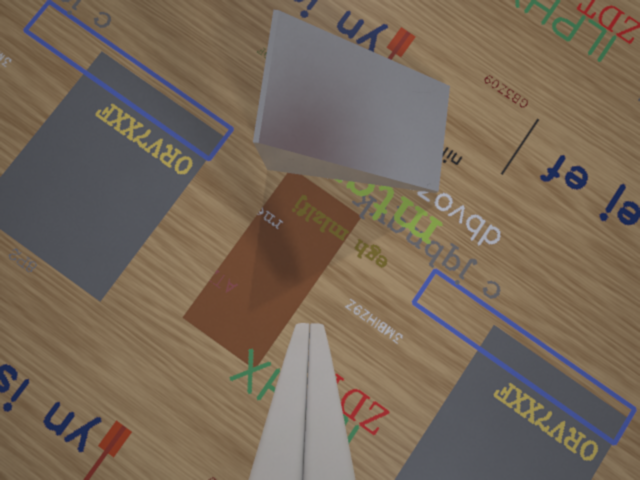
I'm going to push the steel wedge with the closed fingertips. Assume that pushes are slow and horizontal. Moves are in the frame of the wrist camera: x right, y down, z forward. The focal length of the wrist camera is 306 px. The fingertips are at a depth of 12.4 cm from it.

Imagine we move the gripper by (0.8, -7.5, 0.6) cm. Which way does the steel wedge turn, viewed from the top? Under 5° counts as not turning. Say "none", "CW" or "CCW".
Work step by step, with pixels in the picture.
The push goes from (309, 329) to (329, 147).
In the picture, it goes mostly up.
The center of mass is at (337, 114).
The push's line passes through the center of mass.
Pushing up, through the center of mass, slides it with almost no turn.
Answer: none
